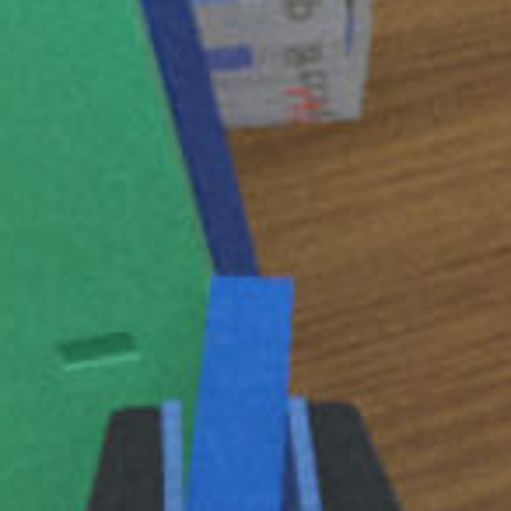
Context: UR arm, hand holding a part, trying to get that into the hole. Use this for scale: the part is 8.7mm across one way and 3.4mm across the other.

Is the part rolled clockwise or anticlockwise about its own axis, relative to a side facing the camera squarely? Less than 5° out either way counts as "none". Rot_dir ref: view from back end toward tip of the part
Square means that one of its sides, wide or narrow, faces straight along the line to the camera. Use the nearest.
none
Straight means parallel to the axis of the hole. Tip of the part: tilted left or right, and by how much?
Right by 5°
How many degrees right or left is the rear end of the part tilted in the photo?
5° left.
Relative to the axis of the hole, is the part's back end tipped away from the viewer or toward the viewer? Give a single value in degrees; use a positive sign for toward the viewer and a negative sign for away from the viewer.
1
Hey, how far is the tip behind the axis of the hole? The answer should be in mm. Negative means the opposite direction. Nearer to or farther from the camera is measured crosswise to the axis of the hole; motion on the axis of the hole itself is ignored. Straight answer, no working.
-17
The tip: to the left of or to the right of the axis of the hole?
Right
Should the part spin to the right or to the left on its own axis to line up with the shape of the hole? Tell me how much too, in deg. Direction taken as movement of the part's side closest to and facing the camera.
Left, 12°
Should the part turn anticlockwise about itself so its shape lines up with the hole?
Yes
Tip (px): (251, 289)
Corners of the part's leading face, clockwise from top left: (211, 275), (292, 279), (291, 303), (211, 299)
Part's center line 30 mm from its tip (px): (234, 495)
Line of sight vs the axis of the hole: 43°
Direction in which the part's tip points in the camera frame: [0.14, -0.65, 0.74]
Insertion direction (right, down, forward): [0.04, -0.67, 0.74]
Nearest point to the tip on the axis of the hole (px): (94, 404)
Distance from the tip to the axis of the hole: 25 mm
